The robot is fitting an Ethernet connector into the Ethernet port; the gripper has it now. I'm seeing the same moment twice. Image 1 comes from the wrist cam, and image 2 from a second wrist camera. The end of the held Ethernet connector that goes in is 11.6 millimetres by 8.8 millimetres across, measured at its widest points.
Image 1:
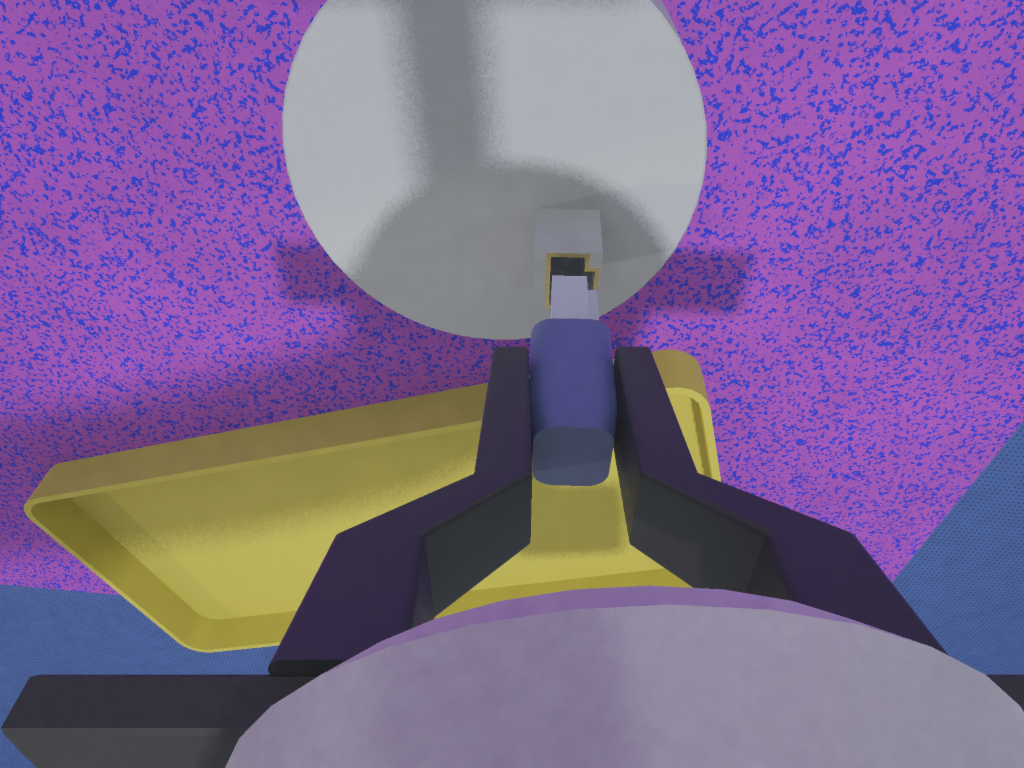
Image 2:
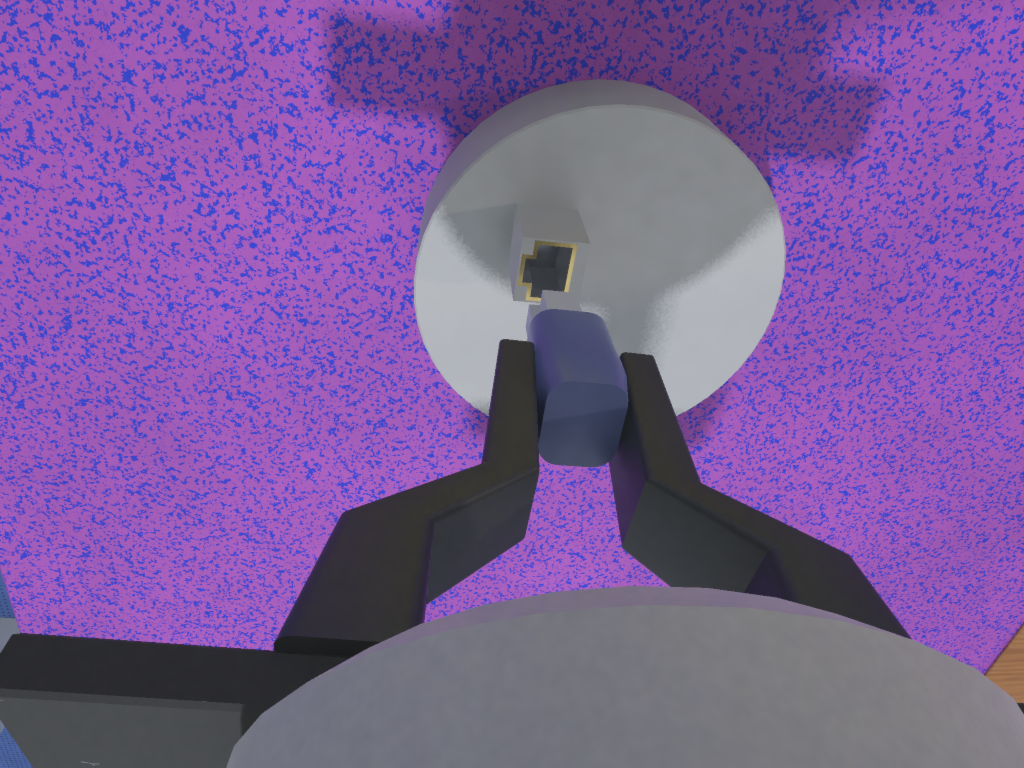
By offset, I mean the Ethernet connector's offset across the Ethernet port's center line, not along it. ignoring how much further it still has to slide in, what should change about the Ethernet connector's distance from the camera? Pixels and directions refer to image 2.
make it closer

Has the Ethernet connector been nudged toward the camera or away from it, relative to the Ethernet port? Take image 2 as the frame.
Away from it

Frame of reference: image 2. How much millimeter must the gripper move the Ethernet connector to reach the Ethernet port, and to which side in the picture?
1 mm to the right

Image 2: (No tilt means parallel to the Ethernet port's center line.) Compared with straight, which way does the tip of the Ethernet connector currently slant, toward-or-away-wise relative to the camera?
Away from the camera

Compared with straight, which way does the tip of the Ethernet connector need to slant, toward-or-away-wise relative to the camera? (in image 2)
Toward the camera

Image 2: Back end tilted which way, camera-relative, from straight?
Toward the camera.
